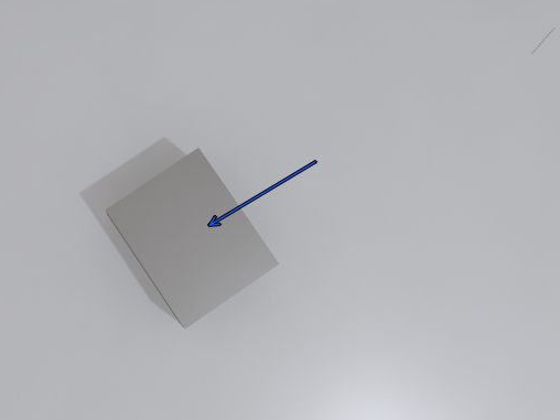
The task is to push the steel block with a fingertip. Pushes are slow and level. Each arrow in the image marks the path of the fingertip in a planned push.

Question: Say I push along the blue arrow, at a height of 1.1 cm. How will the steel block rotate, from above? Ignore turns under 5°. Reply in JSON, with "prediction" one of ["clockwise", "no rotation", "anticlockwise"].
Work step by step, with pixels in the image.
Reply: The push goes from [315, 161] to [209, 225].
In the image, it goes mostly left.
The center of mass is at [188, 238].
The push's line passes through the center of mass.
Pushing left, through the center of mass, slides it with almost no turn.
Answer: {"prediction": "no rotation"}
